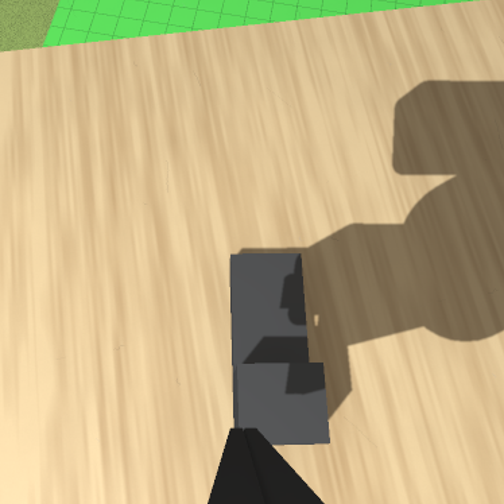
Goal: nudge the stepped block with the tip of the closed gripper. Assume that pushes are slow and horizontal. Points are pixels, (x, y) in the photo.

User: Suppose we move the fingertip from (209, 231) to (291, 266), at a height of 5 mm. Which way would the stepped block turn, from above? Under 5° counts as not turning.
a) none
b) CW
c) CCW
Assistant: b
